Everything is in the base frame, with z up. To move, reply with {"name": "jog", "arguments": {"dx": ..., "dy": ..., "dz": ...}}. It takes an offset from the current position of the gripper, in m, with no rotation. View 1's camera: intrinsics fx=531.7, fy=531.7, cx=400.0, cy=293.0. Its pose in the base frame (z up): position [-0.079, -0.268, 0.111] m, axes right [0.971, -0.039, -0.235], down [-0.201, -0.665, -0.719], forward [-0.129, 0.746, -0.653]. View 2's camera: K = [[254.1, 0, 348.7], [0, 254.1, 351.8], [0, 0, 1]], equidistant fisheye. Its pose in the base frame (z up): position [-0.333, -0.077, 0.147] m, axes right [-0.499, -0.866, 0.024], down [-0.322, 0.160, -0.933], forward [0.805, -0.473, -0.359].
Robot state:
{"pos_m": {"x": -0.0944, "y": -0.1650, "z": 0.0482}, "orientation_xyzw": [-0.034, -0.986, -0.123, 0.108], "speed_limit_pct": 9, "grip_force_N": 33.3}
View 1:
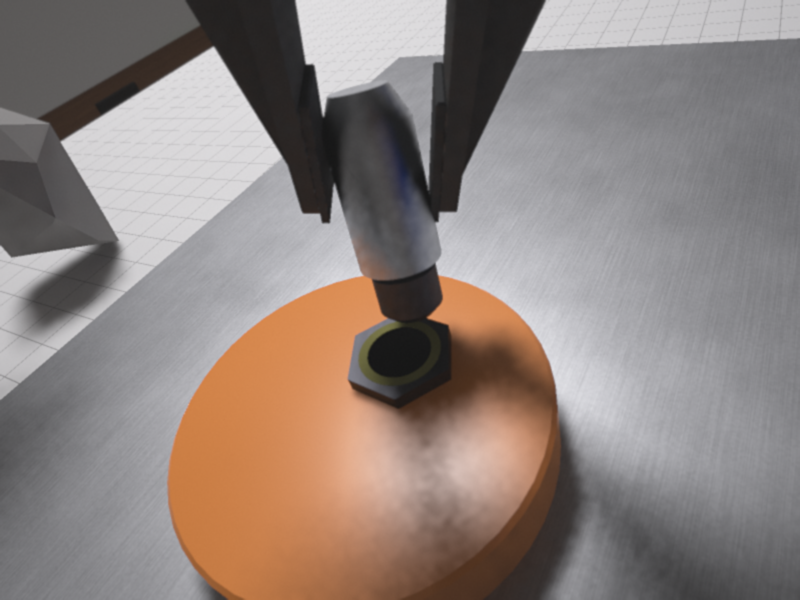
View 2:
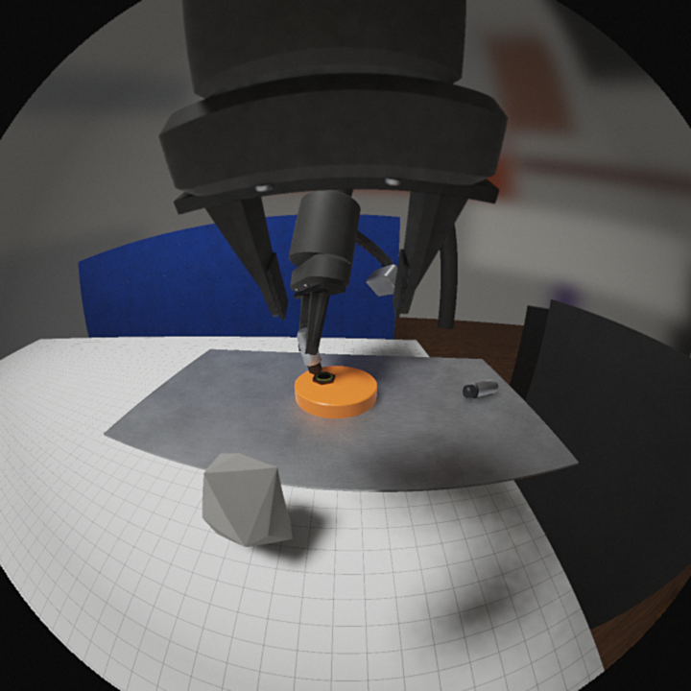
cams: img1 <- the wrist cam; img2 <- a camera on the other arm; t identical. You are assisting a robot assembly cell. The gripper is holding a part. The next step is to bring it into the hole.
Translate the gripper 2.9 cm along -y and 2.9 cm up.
{"name": "jog", "arguments": {"dx": 0.0000, "dy": -0.0290, "dz": 0.0290}}
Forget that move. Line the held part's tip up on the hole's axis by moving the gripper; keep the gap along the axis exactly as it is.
{"name": "jog", "arguments": {"dx": -0.0052, "dy": -0.0073, "dz": 0.0000}}
